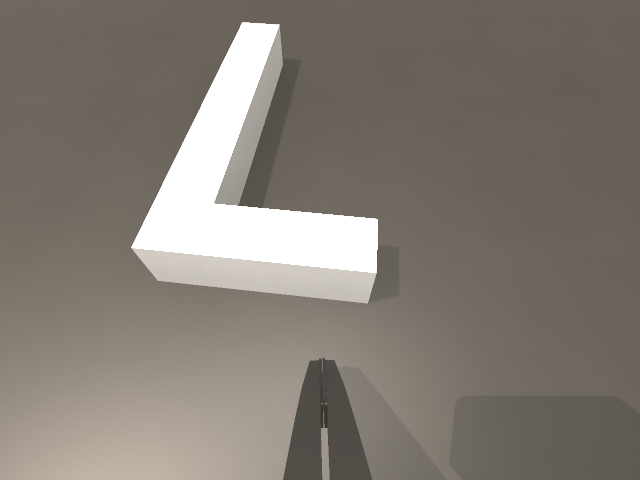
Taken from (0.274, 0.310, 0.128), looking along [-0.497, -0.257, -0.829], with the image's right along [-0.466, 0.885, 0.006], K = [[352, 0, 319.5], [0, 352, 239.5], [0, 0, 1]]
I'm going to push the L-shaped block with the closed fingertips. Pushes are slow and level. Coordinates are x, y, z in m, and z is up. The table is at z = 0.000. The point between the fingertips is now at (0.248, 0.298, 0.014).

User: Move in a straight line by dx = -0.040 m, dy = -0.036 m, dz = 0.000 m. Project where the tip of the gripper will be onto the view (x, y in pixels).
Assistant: (288, 231)

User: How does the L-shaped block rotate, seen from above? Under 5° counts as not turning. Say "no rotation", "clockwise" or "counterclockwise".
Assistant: no rotation

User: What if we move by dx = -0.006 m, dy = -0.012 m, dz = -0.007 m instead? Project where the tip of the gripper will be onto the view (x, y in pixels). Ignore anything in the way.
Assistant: (299, 340)

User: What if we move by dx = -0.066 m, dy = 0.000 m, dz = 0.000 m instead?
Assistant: (397, 220)

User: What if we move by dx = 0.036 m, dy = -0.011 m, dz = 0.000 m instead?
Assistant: (223, 468)
